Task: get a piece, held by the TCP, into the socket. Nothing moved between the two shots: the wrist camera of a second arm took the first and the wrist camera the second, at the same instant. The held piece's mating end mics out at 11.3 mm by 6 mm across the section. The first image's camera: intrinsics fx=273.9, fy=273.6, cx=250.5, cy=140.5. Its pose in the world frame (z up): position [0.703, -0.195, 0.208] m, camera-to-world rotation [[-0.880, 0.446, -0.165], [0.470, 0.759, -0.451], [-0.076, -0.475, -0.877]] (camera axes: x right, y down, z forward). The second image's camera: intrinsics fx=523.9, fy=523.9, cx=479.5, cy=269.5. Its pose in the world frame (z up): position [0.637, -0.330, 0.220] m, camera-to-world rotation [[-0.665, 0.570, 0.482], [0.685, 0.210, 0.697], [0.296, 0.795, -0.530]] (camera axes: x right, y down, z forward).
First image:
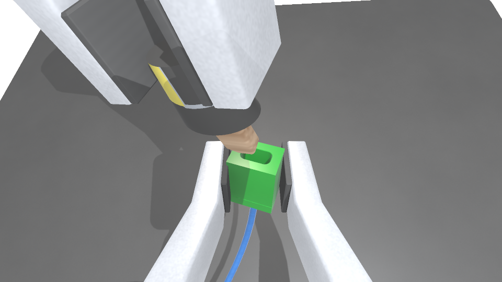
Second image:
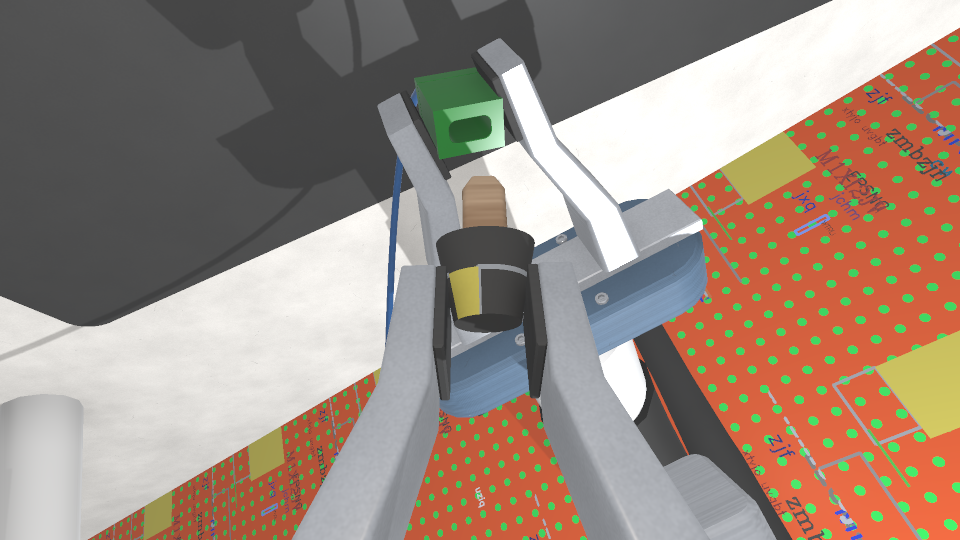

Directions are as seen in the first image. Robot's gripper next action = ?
Swing the piece's tail end 20 degrees right and 12 degrees to the far side, pivoting on its tip. Move the piece 3 mm right and 8 mm to the far side. Then guide it straight in.
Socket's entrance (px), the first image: [256, 155]
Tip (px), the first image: [246, 148]
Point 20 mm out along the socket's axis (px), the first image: [257, 115]
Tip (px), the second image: [483, 180]
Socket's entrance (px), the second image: [470, 129]
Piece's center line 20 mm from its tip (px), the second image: [485, 240]
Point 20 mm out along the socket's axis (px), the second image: [491, 161]
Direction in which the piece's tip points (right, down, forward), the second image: [-0.02, -0.84, 0.54]
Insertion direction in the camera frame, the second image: [-0.28, -0.60, 0.75]
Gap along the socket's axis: 13 mm
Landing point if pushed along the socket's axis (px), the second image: [470, 159]
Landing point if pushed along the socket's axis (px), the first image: [246, 172]
